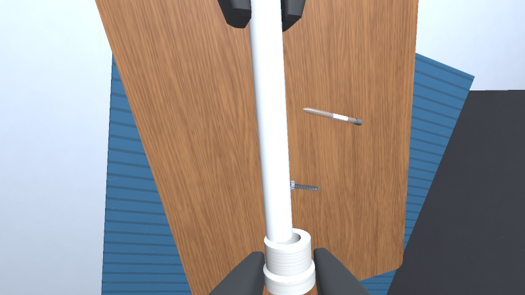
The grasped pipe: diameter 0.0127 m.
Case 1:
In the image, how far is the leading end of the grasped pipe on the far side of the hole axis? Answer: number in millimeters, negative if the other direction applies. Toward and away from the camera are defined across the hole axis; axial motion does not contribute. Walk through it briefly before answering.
Tip at [279, 235], hole at [287, 237]
Gap along the axis ≈ 1.2 mm
Pushed straight in, it lands at [279, 237]
Its miss has a component of 1.2 px away from the camera
Scale that way ≈ 0.95 px/mm
Offset = 1.2 / 0.95 = 1.3 mm
Final answer: 1.3
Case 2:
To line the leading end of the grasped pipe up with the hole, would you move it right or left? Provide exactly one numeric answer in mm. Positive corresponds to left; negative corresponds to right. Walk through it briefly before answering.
Tip at [279, 235], hole at [287, 237]
Gap along the axis ≈ 1.2 mm
Pushed straight in, it lands at [279, 237]
Its miss has a component of 7.7 px left
Scale that way ≈ 2.08 px/mm
Offset = 7.7 / 2.08 = 3.7 mm
Final answer: -3.7
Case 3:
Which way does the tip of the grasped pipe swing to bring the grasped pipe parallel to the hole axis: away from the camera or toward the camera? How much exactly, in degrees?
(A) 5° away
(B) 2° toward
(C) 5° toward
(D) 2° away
C
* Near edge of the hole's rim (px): [288, 244]
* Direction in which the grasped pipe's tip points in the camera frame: [0.05, 0.97, 0.26]
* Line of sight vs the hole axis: 64°
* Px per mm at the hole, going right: 2.1
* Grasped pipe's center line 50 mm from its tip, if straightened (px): [272, 130]
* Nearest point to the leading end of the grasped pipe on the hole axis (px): [287, 235]
